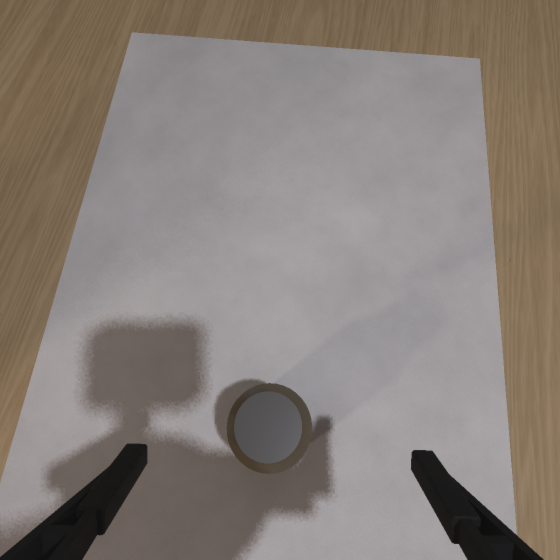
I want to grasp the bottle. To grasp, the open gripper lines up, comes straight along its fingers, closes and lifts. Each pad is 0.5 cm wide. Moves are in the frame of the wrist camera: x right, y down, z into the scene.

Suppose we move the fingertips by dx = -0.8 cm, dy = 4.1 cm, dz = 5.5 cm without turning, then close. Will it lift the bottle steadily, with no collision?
No.
